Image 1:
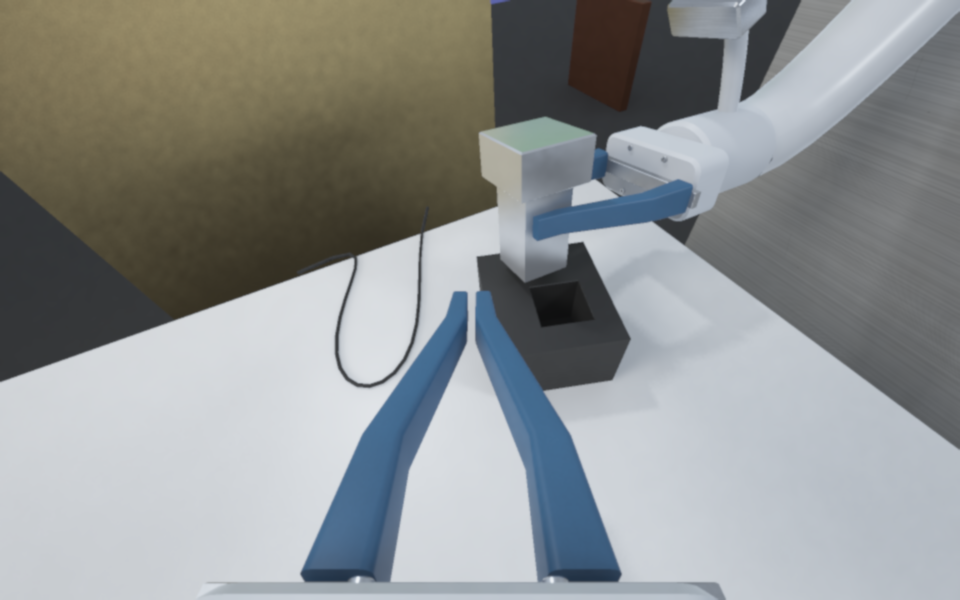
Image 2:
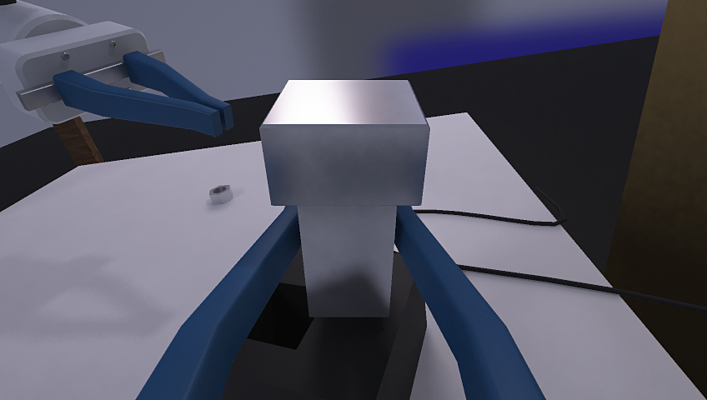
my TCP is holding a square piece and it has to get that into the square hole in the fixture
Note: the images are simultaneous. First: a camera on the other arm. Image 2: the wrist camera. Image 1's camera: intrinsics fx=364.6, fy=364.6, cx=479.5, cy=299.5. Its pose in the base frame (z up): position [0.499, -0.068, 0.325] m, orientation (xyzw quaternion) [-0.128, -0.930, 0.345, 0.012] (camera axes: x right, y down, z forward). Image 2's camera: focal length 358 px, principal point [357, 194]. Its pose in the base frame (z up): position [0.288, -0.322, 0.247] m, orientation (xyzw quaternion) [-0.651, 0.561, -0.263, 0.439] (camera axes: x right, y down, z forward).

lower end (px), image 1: [532, 263]
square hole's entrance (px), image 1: [560, 302]
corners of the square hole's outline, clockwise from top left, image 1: [529, 287], [578, 280], [594, 319], [541, 327]
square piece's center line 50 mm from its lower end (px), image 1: [533, 206]
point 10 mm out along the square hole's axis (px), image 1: [562, 294]
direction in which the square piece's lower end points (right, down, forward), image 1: [0.08, 0.76, 0.64]
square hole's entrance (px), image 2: [281, 310]
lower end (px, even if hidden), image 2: [349, 288]
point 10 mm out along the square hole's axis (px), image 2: [276, 297]
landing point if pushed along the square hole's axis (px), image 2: [352, 301]
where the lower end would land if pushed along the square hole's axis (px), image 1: [531, 272]

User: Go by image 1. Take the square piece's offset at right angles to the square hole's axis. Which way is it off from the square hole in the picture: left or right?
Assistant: Left

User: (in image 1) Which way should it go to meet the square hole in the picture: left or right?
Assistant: Right

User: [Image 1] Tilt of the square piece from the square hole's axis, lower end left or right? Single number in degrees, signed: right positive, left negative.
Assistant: 2

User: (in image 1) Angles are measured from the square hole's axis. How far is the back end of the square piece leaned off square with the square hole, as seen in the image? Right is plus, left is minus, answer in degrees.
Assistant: -2°

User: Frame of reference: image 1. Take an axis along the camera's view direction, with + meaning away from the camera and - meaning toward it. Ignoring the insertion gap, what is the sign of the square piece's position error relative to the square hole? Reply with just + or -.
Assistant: +

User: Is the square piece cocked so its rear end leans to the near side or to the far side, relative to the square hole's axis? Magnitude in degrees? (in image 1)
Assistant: far side, 9°

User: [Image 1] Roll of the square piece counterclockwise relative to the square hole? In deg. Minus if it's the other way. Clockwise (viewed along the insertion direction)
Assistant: 20

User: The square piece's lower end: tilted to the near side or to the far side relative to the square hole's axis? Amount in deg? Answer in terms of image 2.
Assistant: far side, 6°
